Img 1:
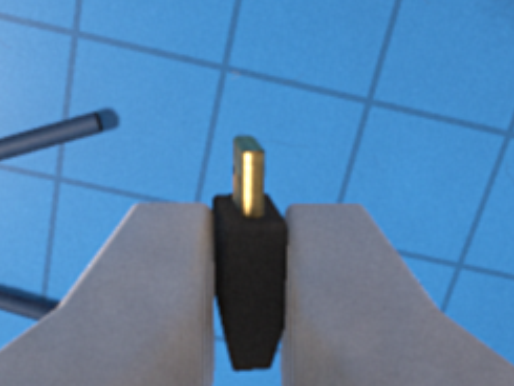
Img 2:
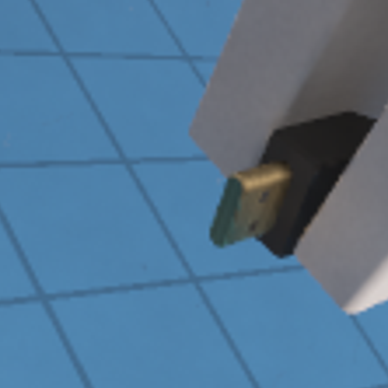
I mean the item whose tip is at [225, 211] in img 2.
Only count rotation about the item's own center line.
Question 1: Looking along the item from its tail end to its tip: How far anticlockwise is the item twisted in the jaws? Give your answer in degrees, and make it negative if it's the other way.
-9
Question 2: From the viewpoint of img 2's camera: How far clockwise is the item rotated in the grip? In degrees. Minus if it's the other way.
-9
